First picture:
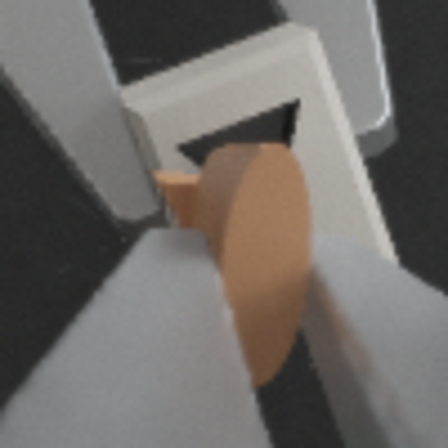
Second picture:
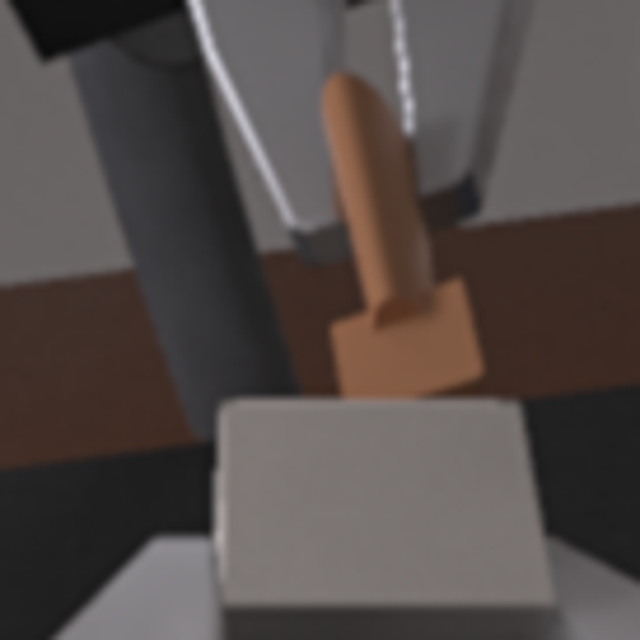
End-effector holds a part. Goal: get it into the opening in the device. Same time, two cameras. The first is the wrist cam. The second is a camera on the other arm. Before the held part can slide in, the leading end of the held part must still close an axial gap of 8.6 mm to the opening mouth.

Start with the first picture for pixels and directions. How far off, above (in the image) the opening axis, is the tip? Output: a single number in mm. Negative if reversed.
-5
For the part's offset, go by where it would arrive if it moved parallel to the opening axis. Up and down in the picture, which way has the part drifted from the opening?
Down
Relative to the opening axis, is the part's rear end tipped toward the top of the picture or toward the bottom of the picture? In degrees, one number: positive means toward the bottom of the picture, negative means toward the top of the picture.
-4
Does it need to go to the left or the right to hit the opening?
right
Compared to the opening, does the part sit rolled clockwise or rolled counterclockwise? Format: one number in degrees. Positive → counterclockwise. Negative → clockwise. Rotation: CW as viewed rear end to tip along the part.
-26
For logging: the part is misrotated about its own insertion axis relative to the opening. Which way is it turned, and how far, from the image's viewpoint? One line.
clockwise 26 degrees
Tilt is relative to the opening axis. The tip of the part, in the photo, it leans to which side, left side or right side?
left
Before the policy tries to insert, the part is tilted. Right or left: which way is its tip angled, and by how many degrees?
Left, 3 degrees
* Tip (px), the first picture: [204, 207]
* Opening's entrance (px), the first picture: [250, 158]
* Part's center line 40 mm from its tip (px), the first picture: [259, 261]
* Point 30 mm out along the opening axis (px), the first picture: [282, 199]
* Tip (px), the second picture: [425, 418]
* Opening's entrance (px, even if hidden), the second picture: [357, 469]
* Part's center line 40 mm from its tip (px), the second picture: [373, 161]
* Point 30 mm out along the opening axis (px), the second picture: [338, 262]
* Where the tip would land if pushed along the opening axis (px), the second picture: [434, 482]
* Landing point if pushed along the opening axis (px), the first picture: [199, 195]
